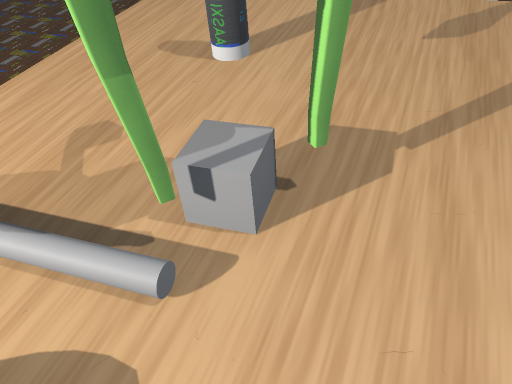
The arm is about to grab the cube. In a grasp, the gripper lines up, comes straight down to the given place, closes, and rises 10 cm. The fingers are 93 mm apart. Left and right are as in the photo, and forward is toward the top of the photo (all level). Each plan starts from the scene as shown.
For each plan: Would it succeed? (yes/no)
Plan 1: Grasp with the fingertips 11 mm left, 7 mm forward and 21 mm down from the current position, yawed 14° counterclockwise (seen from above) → yes
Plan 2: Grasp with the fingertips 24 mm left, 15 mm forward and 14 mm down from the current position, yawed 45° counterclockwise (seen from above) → yes
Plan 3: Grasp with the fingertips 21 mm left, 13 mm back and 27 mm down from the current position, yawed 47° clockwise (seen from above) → yes
